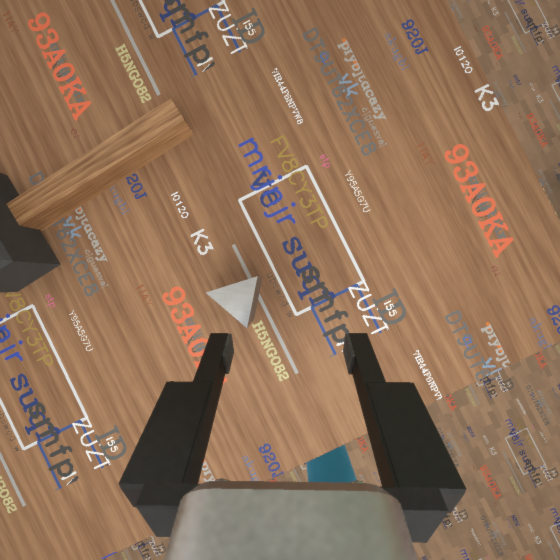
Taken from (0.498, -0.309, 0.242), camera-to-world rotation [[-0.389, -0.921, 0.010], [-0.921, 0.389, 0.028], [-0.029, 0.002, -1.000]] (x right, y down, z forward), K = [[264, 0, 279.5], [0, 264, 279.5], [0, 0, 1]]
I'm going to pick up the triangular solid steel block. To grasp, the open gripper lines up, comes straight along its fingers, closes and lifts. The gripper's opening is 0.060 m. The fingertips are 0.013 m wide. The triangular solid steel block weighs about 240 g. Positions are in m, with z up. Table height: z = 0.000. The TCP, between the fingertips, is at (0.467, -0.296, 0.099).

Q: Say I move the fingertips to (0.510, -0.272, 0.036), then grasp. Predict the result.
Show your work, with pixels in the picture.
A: Open fingertips: (200, 284) and (276, 284)
Their height above the table: 0.036 m
Way in: clear.
The fingers overlap it by 0.010 m from their tips.
Width at the pads: 0.040 m
Once gripped, the pads press on it about 5° from head-on.
Weight: about 240 g
Center of mass: (241, 297)
The pads can hold that.
Answer: It's held firmly, and lifts cleanly.
